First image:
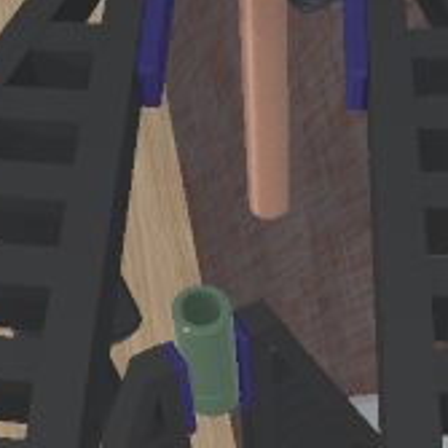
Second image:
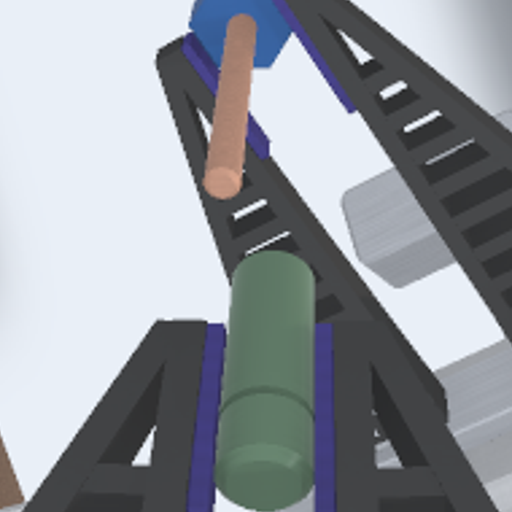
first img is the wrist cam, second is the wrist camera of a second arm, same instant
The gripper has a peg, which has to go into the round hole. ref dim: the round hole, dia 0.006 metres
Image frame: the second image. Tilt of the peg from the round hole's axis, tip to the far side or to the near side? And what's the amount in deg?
0°

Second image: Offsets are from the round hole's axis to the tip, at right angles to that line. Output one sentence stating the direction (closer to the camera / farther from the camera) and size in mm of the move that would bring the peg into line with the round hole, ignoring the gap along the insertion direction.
Move it 7.8 mm closer to the camera.

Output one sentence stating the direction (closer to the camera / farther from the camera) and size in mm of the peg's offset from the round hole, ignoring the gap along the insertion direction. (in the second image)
The peg is 7.8 mm farther from the camera.

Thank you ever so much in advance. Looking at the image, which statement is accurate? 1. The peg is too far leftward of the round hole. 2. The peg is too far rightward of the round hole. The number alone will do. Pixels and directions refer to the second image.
1

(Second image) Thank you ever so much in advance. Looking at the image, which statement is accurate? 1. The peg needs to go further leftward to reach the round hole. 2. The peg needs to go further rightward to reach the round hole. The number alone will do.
2
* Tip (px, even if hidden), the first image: (269, 206)
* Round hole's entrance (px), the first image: (201, 308)
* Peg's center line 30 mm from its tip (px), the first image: (264, 43)
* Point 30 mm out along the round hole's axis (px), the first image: (187, 188)
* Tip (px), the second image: (221, 186)
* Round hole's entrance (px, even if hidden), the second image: (273, 281)
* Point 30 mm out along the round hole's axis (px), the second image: (280, 137)
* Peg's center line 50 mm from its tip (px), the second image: (242, 23)
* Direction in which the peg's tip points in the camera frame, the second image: [0.00, 0.45, -0.89]
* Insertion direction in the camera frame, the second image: [0.00, 0.45, -0.89]
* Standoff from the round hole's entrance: 29.5 mm
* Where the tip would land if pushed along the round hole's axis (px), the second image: (204, 331)
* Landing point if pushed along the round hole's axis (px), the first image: (273, 322)
